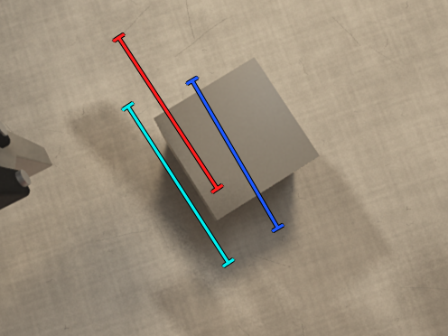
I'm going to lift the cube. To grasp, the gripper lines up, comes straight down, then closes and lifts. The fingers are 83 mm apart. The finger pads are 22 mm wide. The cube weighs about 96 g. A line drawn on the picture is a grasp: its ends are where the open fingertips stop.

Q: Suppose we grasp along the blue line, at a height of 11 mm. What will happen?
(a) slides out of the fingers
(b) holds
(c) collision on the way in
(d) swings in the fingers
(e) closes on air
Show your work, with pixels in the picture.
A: Open fingertips: (192, 80) and (277, 228)
Way in: clear.
The fingers overlap it by 37 mm from their tips.
Width at the pads: 47 mm
Once gripped, the pads press on it head-on.
Weight: about 96 g
Center of mass: (232, 148), 2 mm horizontally from the middle of where it's gripped
The pads can hold that.
Answer: b
